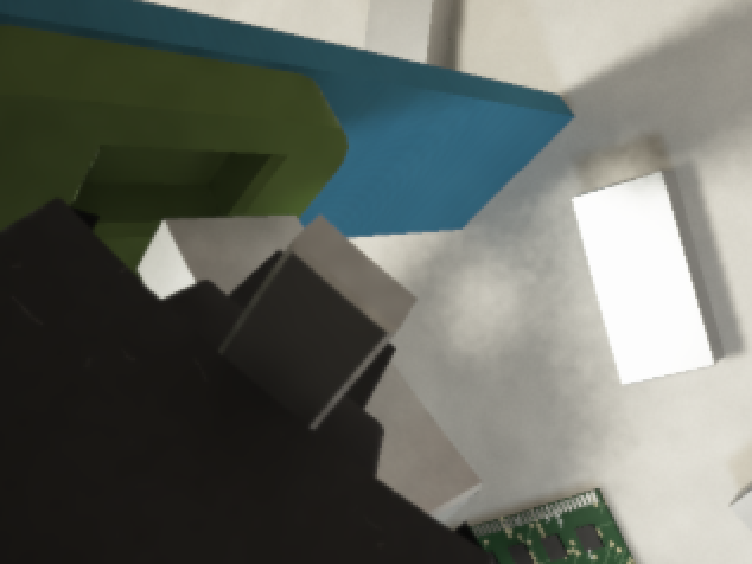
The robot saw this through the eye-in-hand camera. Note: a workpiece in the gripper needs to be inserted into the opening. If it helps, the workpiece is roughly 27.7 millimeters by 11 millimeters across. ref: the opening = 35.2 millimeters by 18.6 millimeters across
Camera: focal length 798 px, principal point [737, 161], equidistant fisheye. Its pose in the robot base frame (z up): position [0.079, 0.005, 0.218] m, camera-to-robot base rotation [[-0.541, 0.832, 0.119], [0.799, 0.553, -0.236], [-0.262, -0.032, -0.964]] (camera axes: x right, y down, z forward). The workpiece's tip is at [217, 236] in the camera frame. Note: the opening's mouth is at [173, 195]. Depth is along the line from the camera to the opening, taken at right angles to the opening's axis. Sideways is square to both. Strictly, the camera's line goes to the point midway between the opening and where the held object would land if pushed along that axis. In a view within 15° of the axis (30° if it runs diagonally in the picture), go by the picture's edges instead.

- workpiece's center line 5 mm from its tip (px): [230, 261]
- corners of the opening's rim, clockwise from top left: [106, 153], [276, 161], [227, 227], [65, 233]
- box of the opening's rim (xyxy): [65, 153, 276, 233]
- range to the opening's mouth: 13.9 cm
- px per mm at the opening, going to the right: 5.8
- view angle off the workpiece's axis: 60.3°
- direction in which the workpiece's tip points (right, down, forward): [-0.66, -0.72, 0.20]
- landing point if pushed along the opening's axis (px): [193, 185]
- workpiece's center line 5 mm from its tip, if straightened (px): [229, 262]
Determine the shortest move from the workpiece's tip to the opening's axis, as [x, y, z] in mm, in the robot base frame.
[2.4, -0.7, 2.9]
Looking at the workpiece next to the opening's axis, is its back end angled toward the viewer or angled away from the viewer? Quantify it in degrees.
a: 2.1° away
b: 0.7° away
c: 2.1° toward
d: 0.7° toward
c
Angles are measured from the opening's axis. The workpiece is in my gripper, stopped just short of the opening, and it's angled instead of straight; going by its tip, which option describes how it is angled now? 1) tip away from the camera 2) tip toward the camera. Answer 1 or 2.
1
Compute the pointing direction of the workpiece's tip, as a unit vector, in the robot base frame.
[-0.22, -0.98, 0.01]
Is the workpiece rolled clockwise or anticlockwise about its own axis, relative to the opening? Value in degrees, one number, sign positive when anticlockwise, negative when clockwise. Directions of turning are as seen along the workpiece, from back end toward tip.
0.0
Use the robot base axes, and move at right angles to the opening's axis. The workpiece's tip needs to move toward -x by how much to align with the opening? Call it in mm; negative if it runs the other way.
-2
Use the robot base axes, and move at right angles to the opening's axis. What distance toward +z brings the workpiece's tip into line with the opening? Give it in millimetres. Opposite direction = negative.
+3
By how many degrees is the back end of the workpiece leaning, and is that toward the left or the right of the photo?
2.4°, toward the right.
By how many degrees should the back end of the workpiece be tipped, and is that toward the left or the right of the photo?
2.4°, toward the left.
